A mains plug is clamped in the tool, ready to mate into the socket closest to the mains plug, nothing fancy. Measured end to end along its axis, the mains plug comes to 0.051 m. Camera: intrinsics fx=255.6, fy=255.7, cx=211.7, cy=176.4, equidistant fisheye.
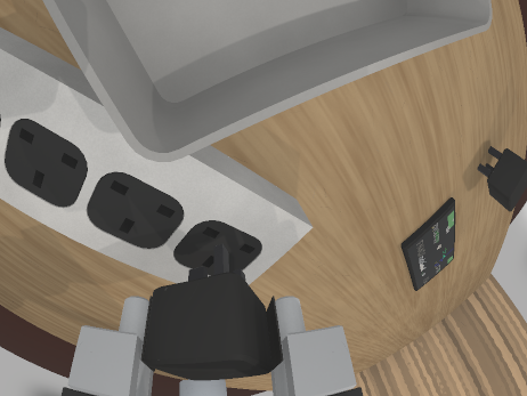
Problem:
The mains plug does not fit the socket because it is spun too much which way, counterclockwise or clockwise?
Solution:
clockwise

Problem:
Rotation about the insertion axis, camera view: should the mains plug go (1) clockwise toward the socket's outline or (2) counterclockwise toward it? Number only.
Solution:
2

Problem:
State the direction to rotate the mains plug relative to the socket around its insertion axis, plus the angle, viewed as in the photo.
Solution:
counterclockwise, 30°

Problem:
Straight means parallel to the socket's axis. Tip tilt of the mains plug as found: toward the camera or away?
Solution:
As found, the tip is tilted 6° toward the camera.

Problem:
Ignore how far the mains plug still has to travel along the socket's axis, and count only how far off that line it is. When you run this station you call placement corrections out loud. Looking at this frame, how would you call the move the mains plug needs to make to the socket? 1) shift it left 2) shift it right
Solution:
2

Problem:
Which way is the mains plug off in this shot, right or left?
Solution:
It's off to the left.

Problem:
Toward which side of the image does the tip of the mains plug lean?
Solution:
Right

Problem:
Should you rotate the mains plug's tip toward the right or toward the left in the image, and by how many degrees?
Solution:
Toward the left, 5°
